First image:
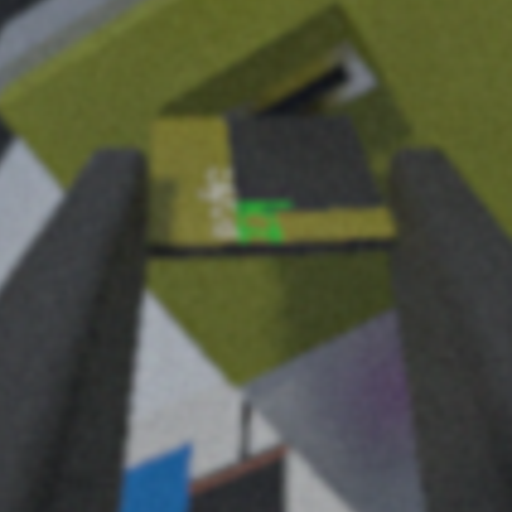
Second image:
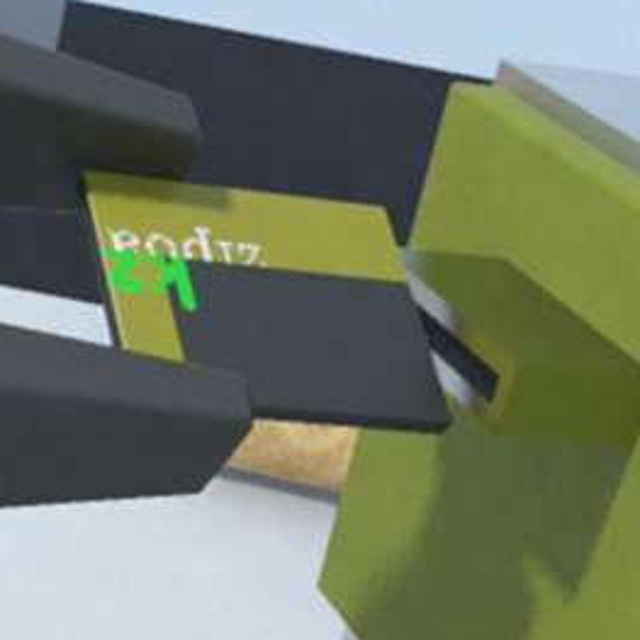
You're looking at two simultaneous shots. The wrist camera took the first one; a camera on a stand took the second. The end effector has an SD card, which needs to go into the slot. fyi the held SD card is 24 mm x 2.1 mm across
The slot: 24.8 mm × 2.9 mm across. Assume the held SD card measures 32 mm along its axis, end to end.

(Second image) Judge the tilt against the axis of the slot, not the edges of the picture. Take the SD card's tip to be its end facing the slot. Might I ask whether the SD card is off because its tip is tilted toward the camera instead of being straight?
No
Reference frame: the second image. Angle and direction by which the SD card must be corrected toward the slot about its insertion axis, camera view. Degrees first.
33.2° counterclockwise
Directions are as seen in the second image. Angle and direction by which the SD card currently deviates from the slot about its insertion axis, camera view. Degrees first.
33.2° clockwise
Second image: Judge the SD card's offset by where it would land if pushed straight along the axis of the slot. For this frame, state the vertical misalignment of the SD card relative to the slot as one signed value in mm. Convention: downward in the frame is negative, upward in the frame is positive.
+1.4 mm
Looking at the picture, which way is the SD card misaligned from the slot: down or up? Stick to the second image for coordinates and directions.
Up
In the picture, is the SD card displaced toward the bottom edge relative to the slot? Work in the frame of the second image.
No
